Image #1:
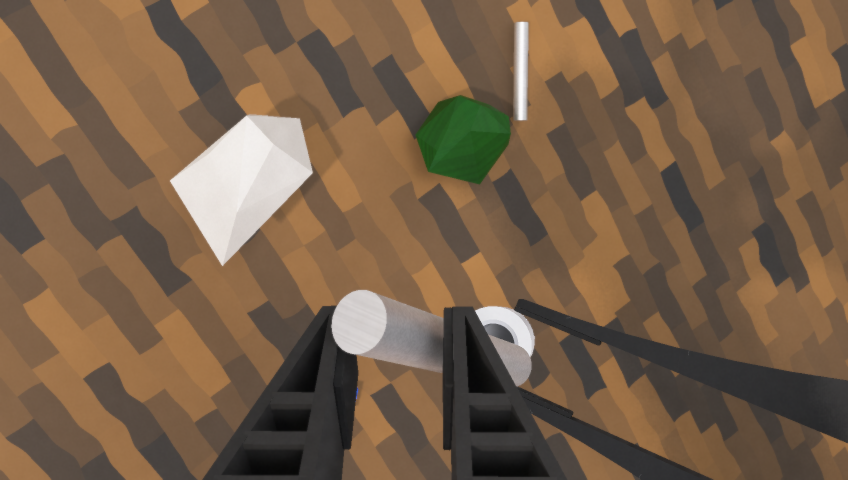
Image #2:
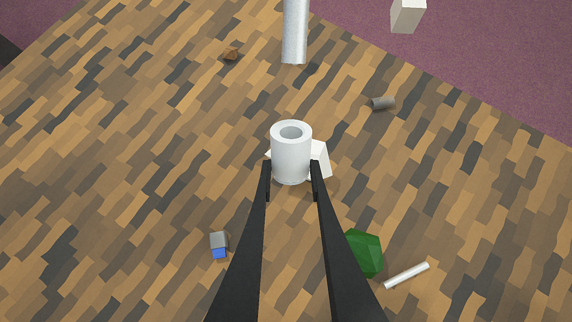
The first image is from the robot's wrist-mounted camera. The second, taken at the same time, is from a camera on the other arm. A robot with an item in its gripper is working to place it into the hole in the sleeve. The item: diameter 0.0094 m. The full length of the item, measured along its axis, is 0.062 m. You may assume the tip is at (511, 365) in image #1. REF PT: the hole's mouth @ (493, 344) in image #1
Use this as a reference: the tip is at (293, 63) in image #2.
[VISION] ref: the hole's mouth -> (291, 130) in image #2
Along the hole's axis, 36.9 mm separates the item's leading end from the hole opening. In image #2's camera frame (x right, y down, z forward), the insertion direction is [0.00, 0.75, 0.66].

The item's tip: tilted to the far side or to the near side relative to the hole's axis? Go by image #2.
Near side

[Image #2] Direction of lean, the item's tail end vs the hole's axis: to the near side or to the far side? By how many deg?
20° to the far side

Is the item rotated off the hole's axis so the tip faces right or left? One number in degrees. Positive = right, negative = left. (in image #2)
-2

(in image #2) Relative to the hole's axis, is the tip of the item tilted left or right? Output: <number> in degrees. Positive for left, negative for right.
2

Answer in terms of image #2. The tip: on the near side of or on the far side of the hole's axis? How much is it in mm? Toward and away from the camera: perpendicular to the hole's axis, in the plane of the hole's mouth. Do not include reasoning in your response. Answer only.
7.6 mm to the near side

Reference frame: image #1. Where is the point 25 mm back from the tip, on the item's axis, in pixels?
(464, 352)

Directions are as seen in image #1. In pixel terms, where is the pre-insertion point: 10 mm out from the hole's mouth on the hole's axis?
(489, 346)

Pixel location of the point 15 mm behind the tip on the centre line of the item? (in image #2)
(295, 19)

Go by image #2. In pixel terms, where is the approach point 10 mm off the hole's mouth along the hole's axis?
(291, 113)

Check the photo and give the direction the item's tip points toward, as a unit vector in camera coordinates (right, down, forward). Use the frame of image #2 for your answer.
[-0.04, 0.93, 0.36]

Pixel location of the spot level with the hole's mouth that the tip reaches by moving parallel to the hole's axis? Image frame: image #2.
(291, 140)

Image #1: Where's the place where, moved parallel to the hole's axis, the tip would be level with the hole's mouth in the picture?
(519, 355)

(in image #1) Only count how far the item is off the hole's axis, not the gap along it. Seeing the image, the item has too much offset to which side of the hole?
The right

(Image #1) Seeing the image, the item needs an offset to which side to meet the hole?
The left
